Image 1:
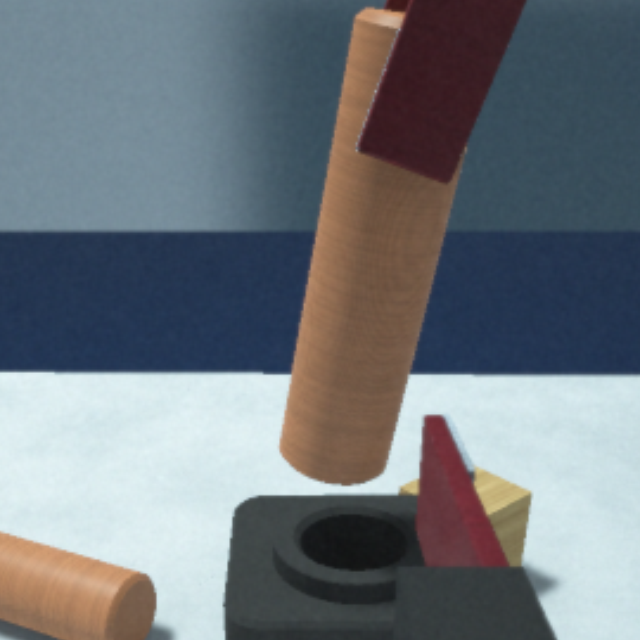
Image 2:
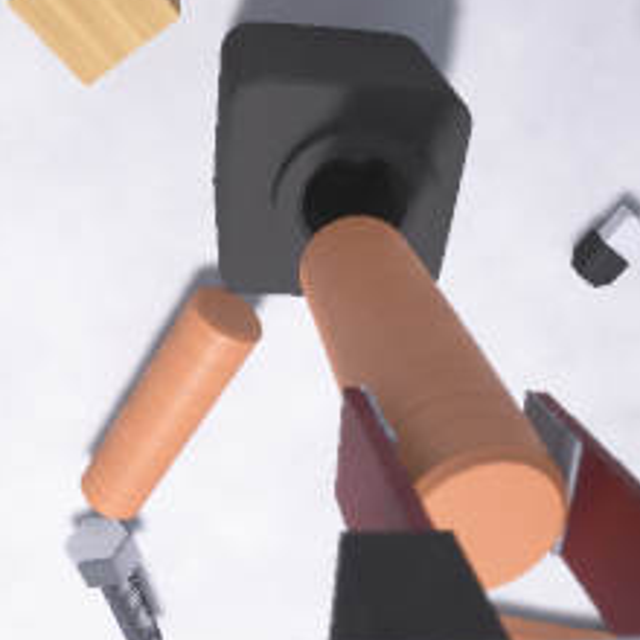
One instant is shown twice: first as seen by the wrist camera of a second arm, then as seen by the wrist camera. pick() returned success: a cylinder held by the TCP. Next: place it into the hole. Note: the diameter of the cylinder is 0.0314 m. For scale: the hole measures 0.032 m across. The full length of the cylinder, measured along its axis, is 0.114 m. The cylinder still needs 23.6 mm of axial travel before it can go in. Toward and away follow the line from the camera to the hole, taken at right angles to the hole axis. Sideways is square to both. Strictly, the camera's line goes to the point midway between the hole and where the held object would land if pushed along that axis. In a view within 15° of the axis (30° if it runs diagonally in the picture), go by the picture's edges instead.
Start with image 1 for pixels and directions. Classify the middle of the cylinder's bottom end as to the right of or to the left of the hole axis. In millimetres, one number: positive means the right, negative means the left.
-7.1
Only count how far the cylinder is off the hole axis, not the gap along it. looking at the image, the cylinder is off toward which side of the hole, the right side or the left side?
the left side
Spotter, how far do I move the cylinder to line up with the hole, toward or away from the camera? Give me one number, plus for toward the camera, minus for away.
+3.1 mm
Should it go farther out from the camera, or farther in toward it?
Farther in toward the camera, 3.1 mm.
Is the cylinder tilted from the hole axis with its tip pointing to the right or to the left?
Left
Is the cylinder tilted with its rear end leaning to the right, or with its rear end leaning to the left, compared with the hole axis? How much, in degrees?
10 degrees right
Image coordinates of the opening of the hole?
(353, 536)
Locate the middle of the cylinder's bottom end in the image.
(331, 460)
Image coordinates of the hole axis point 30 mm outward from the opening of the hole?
(357, 446)
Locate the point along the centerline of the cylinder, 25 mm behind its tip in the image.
(348, 381)
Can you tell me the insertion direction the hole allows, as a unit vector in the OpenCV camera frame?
[0.01, 0.86, 0.50]
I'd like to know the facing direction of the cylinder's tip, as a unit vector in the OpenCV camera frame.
[-0.16, 0.84, 0.51]
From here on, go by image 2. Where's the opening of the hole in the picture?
(357, 207)
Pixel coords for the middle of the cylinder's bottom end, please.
(355, 268)
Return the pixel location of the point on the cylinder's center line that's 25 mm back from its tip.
(375, 305)
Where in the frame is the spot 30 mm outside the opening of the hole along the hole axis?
(375, 259)
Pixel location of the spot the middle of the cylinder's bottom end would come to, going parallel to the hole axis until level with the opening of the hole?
(342, 226)
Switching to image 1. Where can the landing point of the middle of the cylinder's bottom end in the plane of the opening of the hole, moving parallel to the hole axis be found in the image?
(329, 530)
